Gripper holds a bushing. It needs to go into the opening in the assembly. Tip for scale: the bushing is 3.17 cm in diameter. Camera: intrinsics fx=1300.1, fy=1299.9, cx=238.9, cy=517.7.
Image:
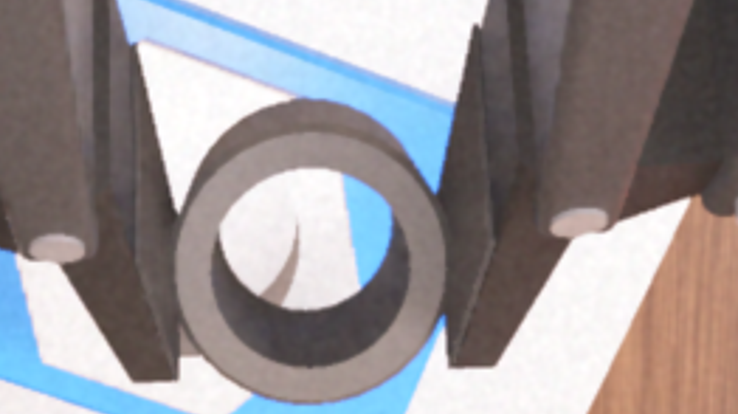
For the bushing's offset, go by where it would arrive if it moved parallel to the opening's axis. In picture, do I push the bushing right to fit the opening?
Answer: No
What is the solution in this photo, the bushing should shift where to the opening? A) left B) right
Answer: A
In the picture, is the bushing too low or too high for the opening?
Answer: It's too high in the picture.
